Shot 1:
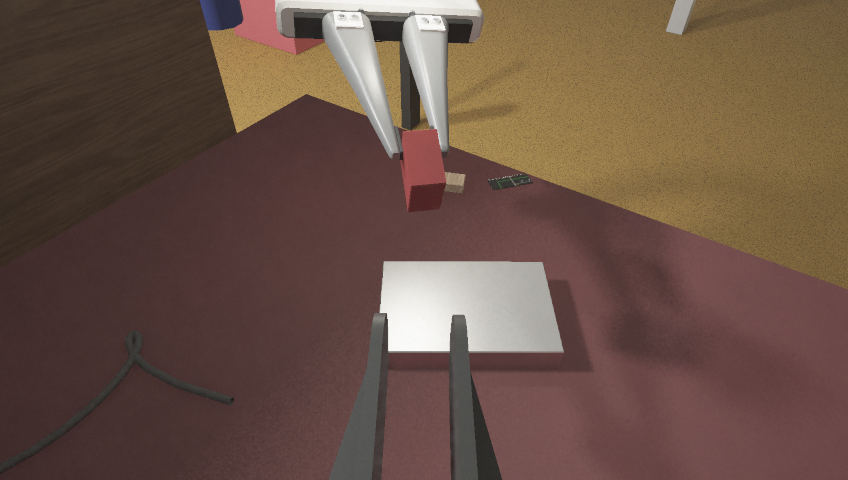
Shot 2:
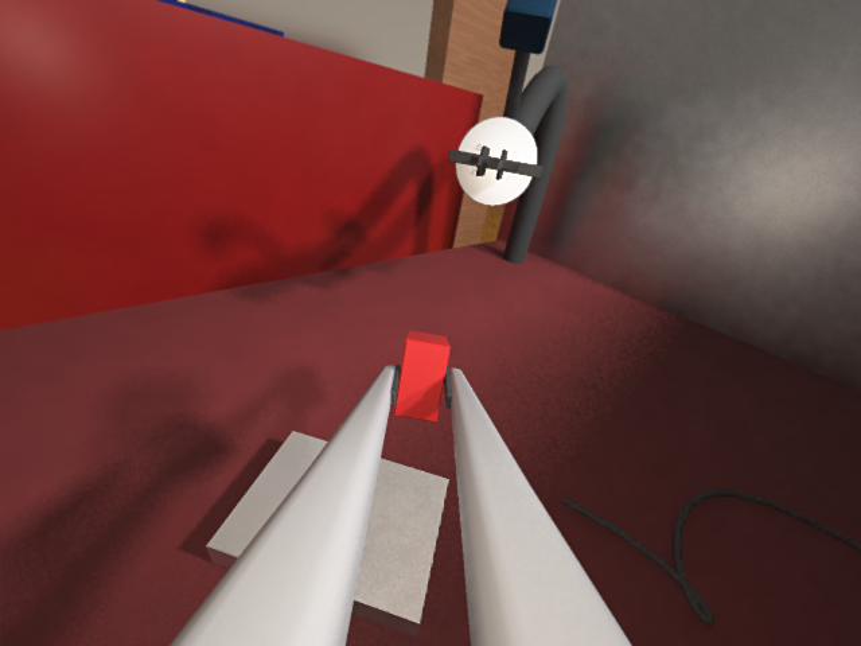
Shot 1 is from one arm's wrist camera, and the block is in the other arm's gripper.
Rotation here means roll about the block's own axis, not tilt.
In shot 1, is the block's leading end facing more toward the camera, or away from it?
Toward

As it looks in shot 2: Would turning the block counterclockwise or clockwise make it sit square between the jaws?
Counterclockwise
